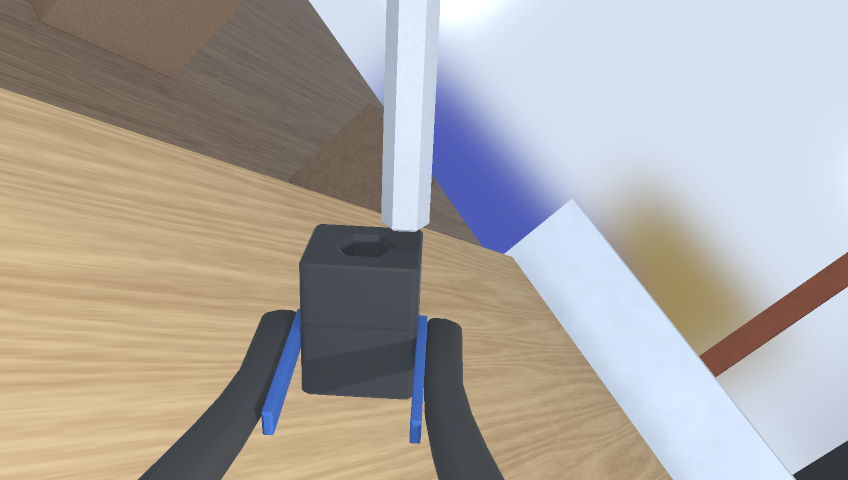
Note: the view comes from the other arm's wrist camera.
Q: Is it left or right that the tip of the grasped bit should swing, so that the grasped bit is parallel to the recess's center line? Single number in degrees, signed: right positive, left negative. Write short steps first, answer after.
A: Tip at [405, 224]
30 mm back along its center line: [411, 51]
If it were straight, that would be at [411, 51]
The difference has a component of 0.0 px left
At about 6.21 px/mm, that's 0.0 / 6.21 = 0.0 mm
Its tail end leans asin(0.0 / 30) = 0° that way
=> 0
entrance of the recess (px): [364, 245]
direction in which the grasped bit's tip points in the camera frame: [-0.04, 0.92, 0.39]
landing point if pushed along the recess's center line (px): [404, 247]
